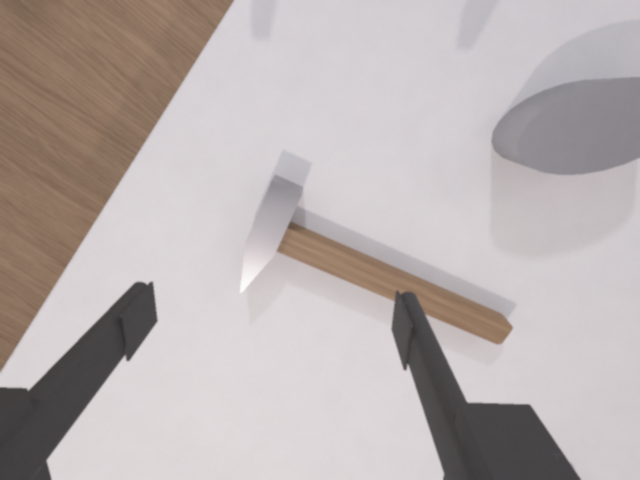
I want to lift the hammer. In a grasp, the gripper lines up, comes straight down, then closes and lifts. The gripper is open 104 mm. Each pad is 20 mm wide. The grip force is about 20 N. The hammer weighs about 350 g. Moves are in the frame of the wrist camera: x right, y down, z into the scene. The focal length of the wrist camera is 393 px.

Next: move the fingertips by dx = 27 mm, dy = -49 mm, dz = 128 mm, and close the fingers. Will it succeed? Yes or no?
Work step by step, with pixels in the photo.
Open fingertips: (261, 210) and (397, 215)
Their height above the table: 7 mm
Way in: a finger hits the hammer at (258, 229).
Answer: No

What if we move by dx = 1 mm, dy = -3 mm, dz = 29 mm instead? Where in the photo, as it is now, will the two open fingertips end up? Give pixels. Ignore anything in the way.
(182, 286) and (385, 294)

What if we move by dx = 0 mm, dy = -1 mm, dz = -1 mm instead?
(155, 299) and (393, 307)

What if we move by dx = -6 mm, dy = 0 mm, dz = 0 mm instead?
(142, 302) and (380, 310)

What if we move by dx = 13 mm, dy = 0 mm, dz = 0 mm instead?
(185, 301) and (422, 310)
